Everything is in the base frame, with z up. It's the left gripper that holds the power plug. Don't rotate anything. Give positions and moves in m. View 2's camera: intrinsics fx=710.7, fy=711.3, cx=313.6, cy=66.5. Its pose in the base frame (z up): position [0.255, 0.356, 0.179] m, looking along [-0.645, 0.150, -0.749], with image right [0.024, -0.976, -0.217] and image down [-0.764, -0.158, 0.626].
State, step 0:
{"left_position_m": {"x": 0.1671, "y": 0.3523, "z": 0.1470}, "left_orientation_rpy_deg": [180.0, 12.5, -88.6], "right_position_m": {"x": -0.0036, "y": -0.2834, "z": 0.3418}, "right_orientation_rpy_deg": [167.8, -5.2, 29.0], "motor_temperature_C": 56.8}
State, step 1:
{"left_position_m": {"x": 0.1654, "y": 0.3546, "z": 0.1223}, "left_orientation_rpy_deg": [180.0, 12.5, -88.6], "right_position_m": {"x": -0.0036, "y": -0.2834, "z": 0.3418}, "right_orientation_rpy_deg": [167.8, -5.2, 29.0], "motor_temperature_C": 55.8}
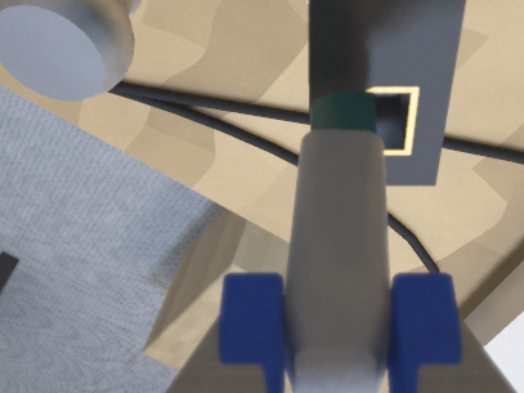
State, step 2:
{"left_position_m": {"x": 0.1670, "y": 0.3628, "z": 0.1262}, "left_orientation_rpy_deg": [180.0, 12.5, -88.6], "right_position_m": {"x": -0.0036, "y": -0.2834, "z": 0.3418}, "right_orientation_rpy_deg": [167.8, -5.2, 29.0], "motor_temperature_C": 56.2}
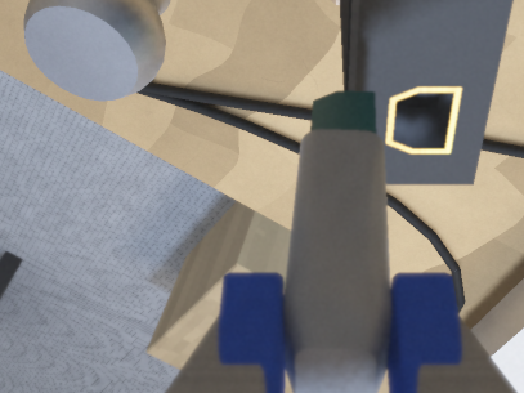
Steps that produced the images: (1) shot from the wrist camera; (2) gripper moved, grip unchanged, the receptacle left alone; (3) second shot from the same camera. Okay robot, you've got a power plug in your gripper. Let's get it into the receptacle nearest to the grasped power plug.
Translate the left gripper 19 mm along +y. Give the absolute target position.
{"x": 0.1670, "y": 0.3818, "z": 0.1262}

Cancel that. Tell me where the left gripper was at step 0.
{"x": 0.1671, "y": 0.3523, "z": 0.1470}
